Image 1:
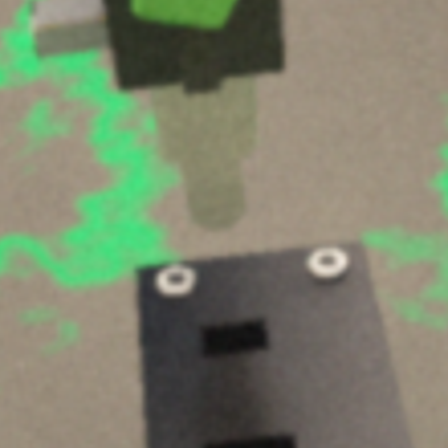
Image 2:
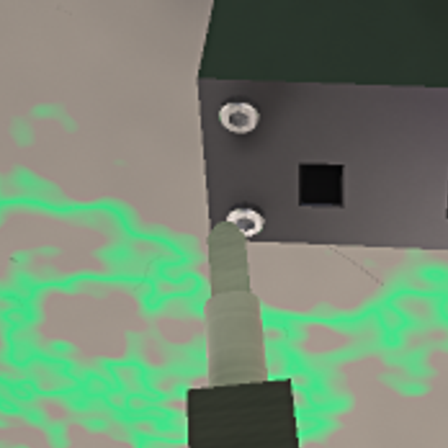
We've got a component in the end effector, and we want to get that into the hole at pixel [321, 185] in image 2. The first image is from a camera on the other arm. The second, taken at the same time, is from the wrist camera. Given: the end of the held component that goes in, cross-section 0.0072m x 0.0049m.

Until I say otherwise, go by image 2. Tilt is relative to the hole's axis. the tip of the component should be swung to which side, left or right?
right

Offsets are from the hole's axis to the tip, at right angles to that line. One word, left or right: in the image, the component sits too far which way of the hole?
left

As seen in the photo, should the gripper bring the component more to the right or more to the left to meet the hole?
It should bring it more to the right.

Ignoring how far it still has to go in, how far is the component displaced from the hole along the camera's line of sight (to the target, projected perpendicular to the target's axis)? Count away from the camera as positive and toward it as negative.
+1.7 mm

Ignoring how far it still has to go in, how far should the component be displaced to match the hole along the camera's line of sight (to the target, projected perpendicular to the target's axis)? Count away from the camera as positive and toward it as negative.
-1.7 mm
